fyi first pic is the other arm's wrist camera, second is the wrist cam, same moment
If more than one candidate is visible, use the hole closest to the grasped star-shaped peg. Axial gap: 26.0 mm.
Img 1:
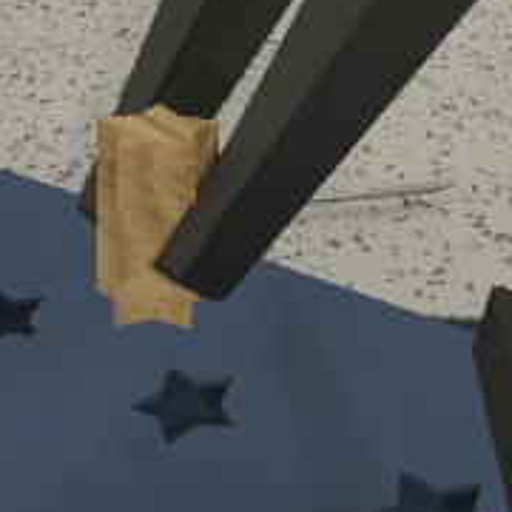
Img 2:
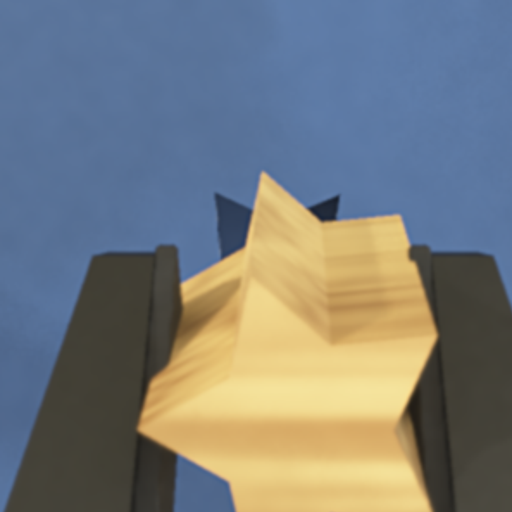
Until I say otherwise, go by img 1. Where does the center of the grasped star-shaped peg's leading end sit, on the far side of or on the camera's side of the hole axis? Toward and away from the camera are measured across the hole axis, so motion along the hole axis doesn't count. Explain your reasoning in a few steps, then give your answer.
Tip at (154, 300), hole at (186, 403)
Gap along the axis ≈ 26.0 mm
Pushed straight in, it lands at (165, 402)
Its miss has a component of 3.1 px away from the camera
Scale that way ≈ 3.38 px/mm
Offset = 3.1 / 3.38 = 0.9 mm
So: Far side
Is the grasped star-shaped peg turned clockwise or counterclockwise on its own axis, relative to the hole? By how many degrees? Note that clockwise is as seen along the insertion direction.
Clockwise, 17°
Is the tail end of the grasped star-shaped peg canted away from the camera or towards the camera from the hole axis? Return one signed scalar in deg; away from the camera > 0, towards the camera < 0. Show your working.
If it were straight, the grasped star-shaped peg would be seen about 53° from end-on
It's seen about 58° from end-on
Its tail end leans 58 - 53 = 5° away from the camera, so its tip points towards the camera
So: +5
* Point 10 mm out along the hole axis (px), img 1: (183, 365)
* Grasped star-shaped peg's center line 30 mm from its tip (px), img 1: (157, 158)
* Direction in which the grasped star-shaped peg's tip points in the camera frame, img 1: [-0.03, 0.93, 0.38]
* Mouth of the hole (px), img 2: (275, 280)
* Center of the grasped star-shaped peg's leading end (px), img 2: (300, 285)
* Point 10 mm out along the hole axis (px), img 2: (273, 293)
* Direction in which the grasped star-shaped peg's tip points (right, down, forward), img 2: [0.00, -0.11, 0.99]
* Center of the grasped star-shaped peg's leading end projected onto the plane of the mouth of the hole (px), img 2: (302, 252)
